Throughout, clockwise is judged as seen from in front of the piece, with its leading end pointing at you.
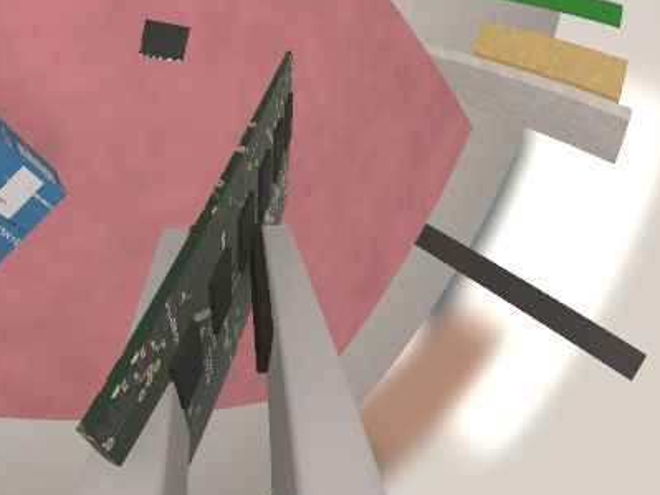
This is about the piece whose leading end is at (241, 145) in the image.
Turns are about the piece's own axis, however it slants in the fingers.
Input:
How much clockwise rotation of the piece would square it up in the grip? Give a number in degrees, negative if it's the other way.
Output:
-18.8

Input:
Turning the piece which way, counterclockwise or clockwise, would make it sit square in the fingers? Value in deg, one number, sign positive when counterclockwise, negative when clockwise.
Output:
18.8

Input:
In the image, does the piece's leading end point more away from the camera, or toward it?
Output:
Toward
